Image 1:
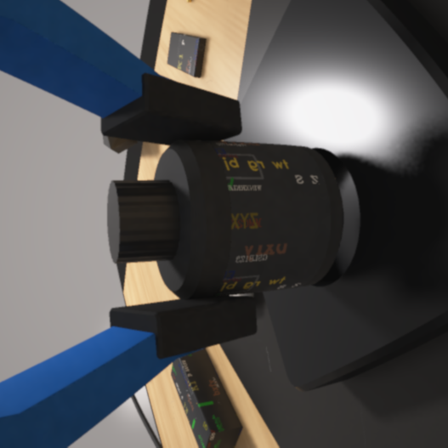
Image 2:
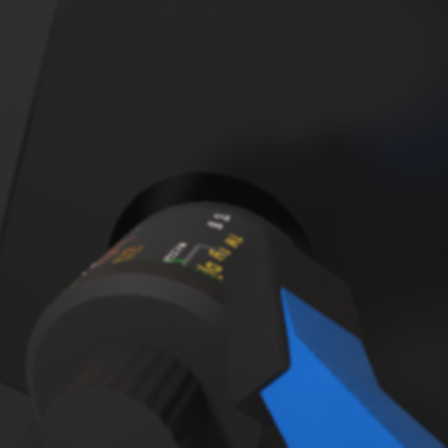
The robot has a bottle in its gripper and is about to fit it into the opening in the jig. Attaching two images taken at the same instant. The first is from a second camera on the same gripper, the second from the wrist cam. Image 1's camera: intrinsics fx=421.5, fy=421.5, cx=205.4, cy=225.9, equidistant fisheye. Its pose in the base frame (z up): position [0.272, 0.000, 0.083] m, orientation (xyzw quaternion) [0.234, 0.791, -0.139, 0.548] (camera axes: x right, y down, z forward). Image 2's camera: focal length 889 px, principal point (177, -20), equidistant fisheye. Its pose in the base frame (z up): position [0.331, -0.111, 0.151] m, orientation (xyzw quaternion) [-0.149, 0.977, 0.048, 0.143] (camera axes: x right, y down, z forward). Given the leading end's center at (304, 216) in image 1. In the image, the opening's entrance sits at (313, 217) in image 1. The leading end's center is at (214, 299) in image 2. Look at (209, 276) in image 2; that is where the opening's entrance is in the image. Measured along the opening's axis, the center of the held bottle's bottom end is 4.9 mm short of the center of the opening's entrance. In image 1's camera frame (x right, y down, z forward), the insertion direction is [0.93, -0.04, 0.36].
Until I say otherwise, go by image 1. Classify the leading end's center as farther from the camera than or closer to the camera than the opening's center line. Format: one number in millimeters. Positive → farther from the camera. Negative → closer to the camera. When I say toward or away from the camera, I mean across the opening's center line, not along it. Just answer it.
-3

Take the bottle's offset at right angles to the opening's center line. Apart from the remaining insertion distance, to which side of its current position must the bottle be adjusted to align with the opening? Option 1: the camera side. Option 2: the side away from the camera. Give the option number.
2

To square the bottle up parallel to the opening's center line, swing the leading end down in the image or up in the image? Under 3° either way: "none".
none

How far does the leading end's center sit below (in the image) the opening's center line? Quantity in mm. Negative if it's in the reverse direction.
0
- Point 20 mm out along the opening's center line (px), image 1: (245, 219)
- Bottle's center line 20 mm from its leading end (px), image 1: (231, 218)
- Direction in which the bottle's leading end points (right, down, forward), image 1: [0.93, -0.04, 0.36]
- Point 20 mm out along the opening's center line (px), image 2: (173, 325)
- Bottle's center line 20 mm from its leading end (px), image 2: (178, 353)
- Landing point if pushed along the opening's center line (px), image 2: (222, 288)
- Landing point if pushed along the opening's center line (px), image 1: (320, 215)

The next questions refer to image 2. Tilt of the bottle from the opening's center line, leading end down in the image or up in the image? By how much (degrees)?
0°
